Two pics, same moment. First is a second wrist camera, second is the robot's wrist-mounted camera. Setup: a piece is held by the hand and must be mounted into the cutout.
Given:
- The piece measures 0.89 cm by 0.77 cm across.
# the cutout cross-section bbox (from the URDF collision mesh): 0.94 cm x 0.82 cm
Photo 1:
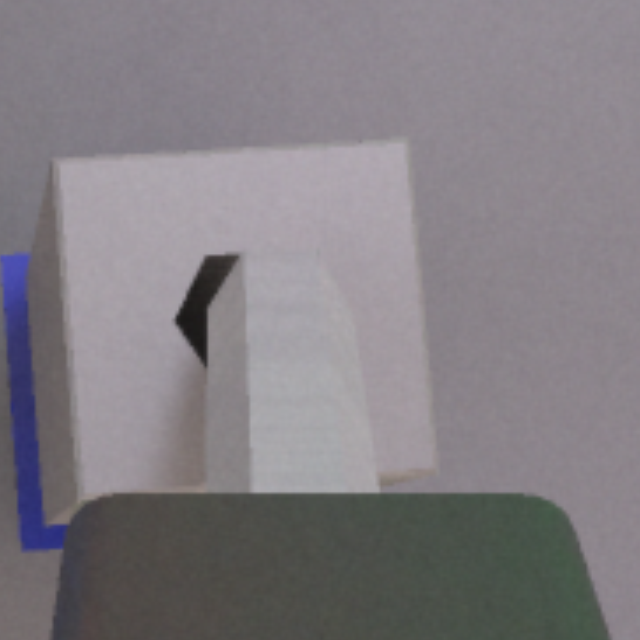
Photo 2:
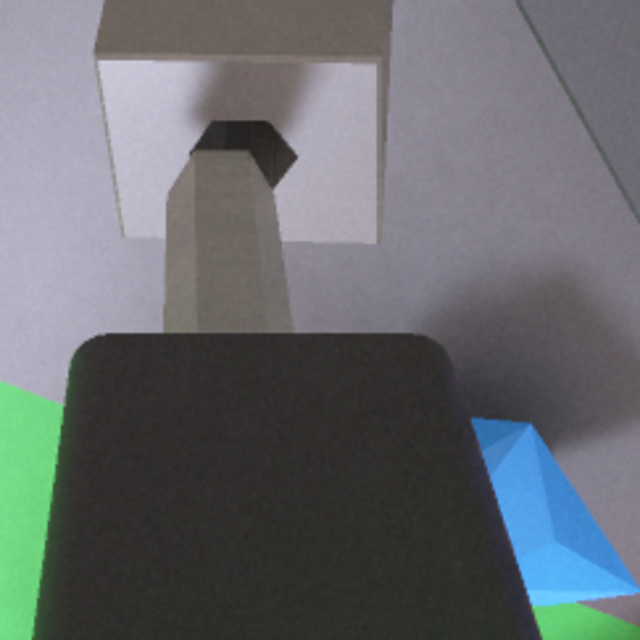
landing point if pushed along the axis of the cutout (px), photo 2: [225, 155]
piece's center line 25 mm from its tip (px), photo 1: [290, 466]
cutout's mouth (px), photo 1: [246, 316]
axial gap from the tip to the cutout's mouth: 4 mm
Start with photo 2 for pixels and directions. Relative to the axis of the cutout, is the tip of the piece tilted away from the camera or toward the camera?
away
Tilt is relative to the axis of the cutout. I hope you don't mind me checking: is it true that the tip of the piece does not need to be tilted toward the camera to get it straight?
No
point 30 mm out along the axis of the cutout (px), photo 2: [208, 442]
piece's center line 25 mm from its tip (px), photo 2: [227, 313]
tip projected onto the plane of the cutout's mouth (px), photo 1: [270, 314]
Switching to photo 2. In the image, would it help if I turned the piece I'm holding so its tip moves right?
Yes
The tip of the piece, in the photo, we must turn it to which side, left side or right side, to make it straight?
right
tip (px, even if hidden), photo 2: [220, 192]
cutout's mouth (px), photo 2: [243, 155]
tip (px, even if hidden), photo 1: [279, 306]
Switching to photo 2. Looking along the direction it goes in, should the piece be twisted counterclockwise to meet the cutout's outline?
Yes.
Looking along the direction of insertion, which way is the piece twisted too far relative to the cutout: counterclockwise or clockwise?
clockwise
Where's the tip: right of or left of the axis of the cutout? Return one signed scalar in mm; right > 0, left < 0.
-1
